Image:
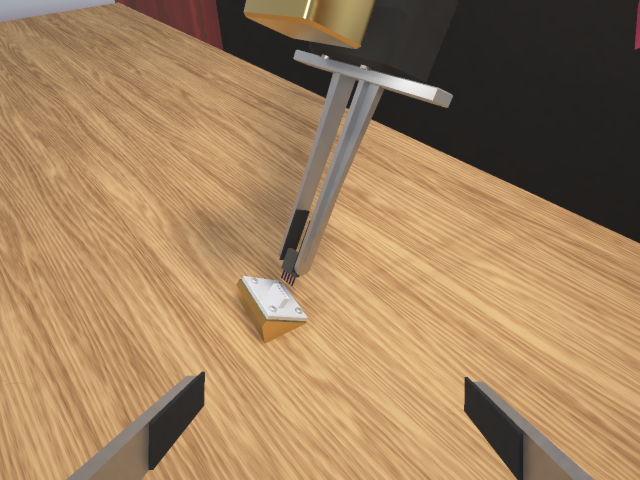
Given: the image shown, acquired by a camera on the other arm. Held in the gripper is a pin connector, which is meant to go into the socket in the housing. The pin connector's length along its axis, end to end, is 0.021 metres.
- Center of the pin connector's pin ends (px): [286, 282]
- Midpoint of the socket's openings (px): [281, 291]
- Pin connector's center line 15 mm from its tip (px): [294, 260]
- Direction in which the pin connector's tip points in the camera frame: [-0.34, 0.92, 0.21]
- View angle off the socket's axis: 64°
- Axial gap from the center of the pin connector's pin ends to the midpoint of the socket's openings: 9.4 mm
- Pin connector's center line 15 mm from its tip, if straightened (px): [298, 263]
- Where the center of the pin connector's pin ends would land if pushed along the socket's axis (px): [279, 293]
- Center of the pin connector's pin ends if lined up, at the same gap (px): [288, 279]
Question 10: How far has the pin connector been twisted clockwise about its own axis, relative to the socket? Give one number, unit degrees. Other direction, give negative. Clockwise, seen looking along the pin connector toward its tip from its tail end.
-6
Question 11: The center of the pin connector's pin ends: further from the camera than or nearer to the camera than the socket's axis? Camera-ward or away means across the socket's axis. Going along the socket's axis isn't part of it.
Nearer
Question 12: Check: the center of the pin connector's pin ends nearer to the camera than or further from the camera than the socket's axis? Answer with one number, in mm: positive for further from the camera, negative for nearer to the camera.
-4.4
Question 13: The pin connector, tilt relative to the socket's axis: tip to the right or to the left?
Right
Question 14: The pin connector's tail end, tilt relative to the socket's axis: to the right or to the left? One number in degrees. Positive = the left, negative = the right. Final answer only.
+12
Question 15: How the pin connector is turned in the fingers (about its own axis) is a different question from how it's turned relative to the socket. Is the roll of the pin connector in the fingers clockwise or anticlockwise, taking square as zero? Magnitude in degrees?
8° anticlockwise
